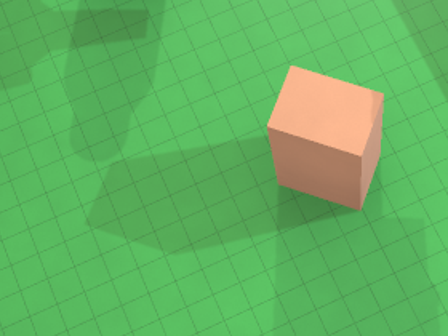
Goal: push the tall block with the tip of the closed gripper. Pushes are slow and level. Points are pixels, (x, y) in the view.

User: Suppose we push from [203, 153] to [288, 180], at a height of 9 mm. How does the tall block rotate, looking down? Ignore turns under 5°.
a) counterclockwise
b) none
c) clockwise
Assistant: a
